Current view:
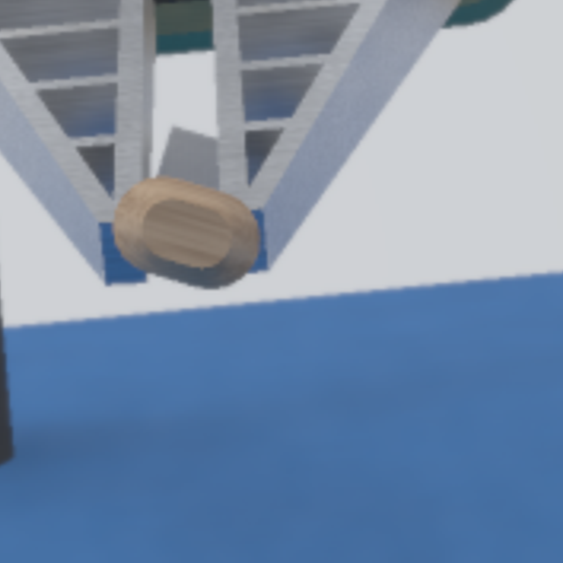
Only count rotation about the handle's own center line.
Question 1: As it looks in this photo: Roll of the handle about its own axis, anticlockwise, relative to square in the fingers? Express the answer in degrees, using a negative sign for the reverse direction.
-22
